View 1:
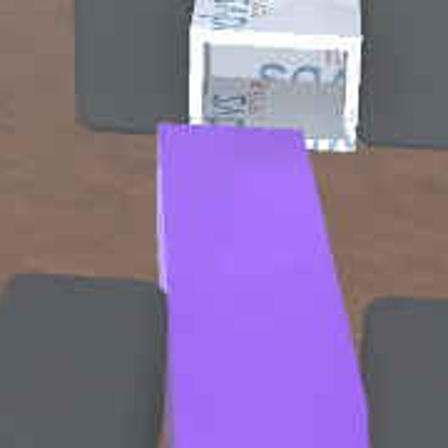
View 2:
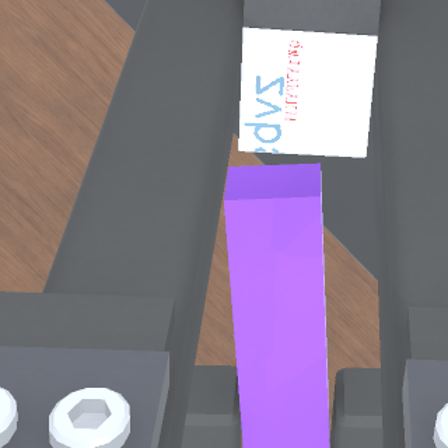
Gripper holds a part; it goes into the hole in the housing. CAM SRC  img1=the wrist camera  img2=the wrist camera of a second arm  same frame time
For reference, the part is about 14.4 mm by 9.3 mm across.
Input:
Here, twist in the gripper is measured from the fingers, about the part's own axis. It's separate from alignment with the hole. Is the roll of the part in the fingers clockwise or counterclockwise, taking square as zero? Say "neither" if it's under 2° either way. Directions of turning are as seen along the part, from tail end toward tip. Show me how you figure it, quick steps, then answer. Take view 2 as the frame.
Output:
Across its tip, its midline runs from [226, 183] to [320, 179]
Square in the fingers, that would run from [226, 183] to [320, 179]
So it's rolled about 0°
Answer: neither
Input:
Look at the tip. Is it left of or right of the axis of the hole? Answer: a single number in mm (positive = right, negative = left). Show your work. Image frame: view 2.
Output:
Tip at [273, 181], hole at [304, 132]
Gap along the axis ≈ 11.7 mm
Pushed straight in, it lands at [277, 115]
Its miss has a component of 28.0 px left
Scale that way ≈ 6.8 px/mm
Offset = 28.0 / 6.8 = 4.1 mm
Answer: -4.1
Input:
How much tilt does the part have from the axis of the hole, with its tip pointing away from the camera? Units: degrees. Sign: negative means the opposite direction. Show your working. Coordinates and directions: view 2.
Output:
Tip at [273, 181]
50 mm back along its center line: [287, 424]
If it were straight, that would be at [260, 422]
The difference has a component of 2.9 px closer to the camera
At about 4.39 px/mm, that's 2.9 / 4.39 = 0.7 mm
Its tail end leans asin(0.7 / 50) = 1° that way, so its tip points farther from the camera
Answer: 1
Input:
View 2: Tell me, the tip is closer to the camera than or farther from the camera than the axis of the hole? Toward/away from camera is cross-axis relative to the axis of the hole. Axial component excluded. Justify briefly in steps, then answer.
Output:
View 2: tip at [273, 181], hole at [304, 132]
View 1: tip at [228, 169], hole at [274, 92]
Let g be the gap along the axis, d the offset away from view 2's camera, and s the offset to the right in view 2
s ≈ -4.1 mm
In view 2 it looks 7.7 mm out along the axis: 0.85 g - 0.52 d - 0.01 s = 7.7
In view 1 it looks 8.1 mm out along the axis: 0.34 g + 0.94 d - 0.01 s = 8.1
Solving: g = 11.7 mm, d = 4.4 mm
Answer: farther
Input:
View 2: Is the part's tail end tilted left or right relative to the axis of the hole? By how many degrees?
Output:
right, 5°
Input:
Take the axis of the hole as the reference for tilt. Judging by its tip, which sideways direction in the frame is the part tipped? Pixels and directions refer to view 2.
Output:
Left
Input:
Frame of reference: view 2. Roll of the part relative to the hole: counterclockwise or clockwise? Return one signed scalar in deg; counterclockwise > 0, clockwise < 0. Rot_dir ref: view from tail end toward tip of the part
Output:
-1
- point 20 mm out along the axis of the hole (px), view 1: [269, 162]
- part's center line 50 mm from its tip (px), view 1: [259, 399]
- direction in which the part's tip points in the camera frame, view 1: [-0.15, -0.47, 0.87]
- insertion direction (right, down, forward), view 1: [-0.05, -0.48, 0.87]
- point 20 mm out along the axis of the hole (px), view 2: [296, 243]
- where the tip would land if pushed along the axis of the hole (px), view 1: [233, 128]
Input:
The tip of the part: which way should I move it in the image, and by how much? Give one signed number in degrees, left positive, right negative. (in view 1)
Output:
-5°
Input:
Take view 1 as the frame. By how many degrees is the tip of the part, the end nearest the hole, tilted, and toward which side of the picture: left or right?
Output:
5° to the left
